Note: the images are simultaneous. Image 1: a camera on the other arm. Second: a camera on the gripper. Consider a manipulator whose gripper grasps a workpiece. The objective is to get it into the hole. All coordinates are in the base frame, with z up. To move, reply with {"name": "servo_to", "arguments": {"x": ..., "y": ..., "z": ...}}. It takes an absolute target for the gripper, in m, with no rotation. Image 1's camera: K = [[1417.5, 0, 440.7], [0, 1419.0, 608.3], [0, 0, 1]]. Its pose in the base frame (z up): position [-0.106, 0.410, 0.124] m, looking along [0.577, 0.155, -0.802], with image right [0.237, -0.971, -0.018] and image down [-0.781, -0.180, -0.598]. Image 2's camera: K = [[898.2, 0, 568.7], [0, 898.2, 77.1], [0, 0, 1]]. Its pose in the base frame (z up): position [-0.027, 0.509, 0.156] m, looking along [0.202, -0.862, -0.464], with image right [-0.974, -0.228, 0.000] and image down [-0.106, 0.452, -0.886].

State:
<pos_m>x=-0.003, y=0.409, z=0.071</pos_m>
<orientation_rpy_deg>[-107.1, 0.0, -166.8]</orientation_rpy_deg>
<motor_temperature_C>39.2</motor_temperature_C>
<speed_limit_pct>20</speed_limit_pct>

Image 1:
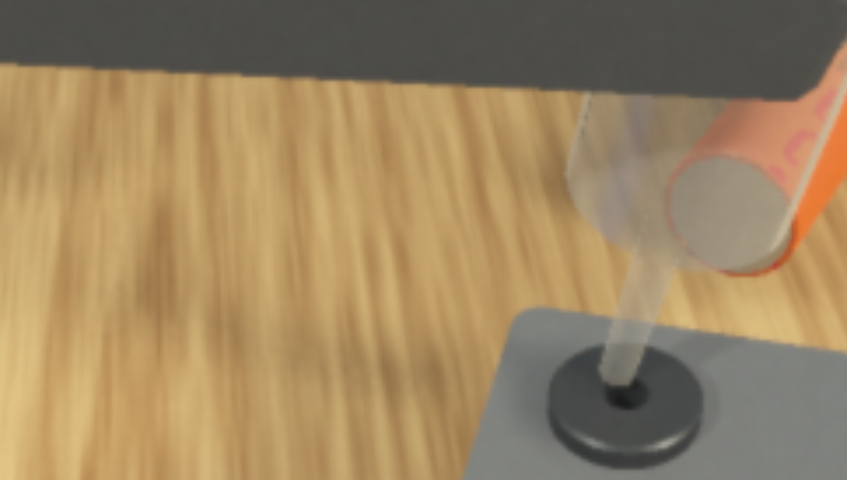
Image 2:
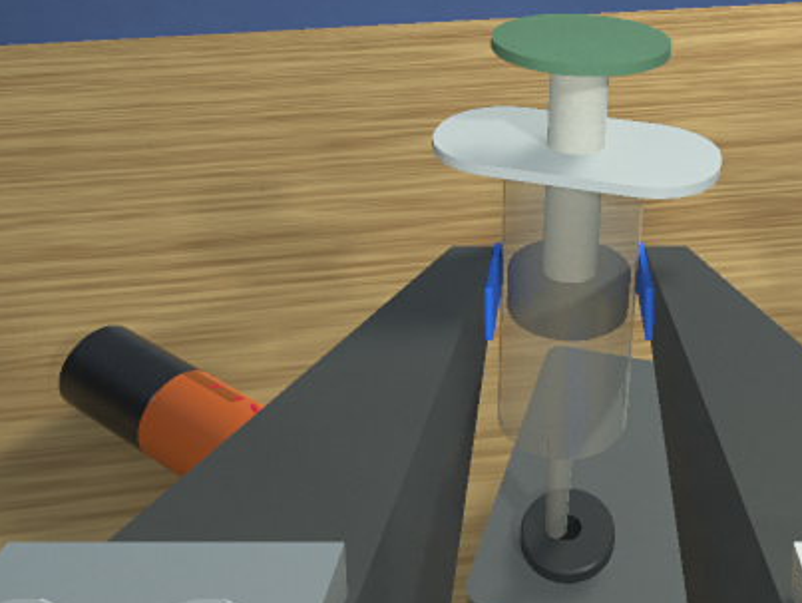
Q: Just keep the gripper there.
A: {"name": "servo_to", "arguments": {"x": -0.003, "y": 0.409, "z": 0.071}}

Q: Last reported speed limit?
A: 20%
